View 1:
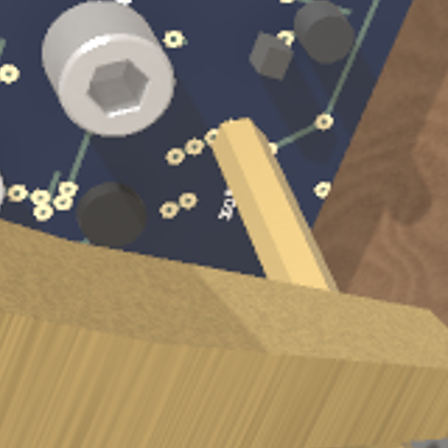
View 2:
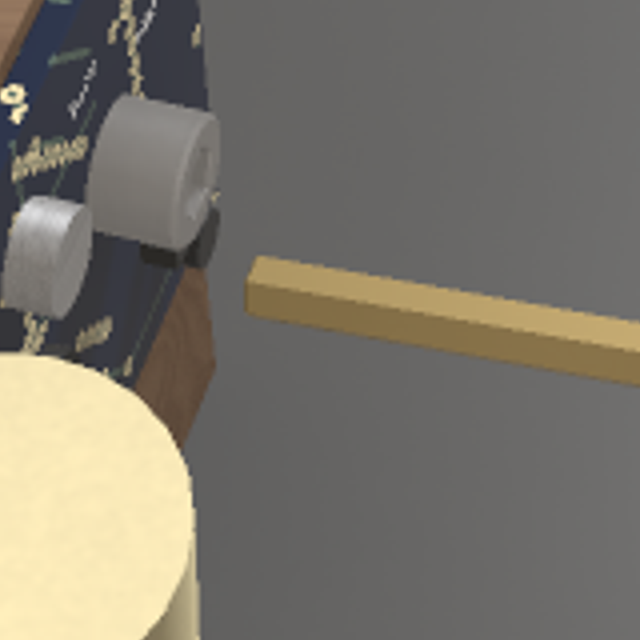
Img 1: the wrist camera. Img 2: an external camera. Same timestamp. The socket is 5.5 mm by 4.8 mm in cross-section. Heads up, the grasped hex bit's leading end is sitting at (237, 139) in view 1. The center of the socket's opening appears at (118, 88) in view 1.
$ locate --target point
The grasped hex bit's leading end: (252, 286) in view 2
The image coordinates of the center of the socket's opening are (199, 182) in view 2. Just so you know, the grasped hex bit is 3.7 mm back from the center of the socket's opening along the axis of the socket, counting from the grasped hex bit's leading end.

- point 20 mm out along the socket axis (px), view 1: (180, 203)
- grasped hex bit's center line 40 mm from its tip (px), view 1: (349, 387)
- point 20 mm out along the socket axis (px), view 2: (457, 240)
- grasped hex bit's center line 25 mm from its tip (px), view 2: (569, 343)
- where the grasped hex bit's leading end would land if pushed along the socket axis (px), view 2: (205, 275)
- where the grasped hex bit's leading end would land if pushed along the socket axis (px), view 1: (225, 119)
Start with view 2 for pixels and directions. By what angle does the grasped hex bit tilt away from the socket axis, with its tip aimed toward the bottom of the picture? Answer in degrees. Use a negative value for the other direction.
3
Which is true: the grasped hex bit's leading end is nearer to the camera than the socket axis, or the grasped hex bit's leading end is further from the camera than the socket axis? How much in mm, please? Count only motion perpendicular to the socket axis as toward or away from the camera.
further, 8 mm
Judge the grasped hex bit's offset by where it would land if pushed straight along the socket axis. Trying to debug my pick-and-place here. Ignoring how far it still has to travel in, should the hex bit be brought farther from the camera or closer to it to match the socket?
Closer
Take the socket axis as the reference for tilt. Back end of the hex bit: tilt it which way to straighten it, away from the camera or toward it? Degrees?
Away from the camera, 4°
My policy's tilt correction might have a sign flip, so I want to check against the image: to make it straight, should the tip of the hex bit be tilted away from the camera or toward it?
The tip should be tilted toward the camera.
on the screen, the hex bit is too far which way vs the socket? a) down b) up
a
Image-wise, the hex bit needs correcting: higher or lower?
Higher
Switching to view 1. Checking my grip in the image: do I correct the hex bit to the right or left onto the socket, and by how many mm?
Left, 7 mm
